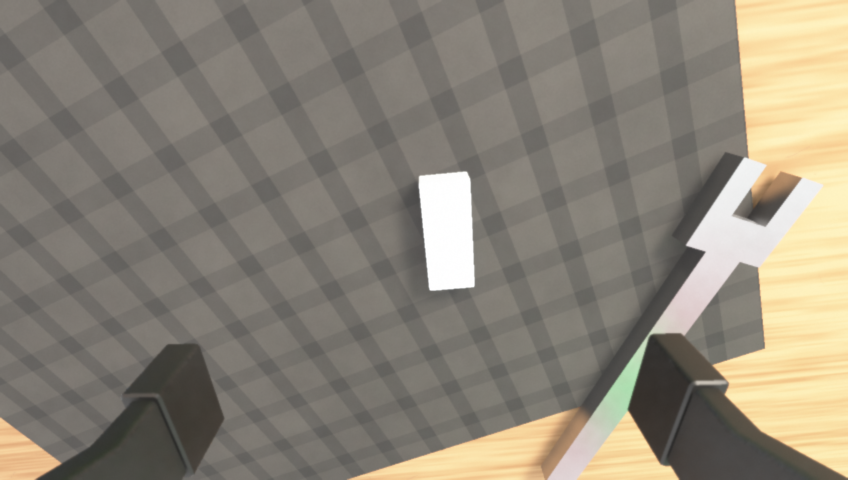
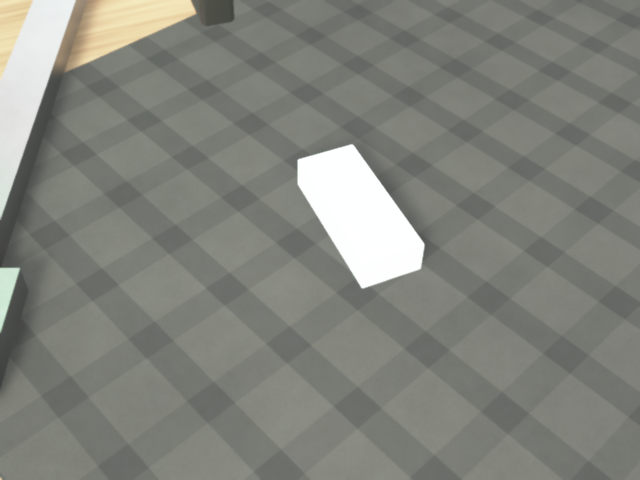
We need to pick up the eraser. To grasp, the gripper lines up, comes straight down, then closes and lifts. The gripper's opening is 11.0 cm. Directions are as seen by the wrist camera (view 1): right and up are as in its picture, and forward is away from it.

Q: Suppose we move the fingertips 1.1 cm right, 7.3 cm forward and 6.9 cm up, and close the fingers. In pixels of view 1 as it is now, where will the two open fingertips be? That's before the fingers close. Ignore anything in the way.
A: (328, 168) and (570, 164)

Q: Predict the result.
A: It's held firmly, and lifts cleanly.
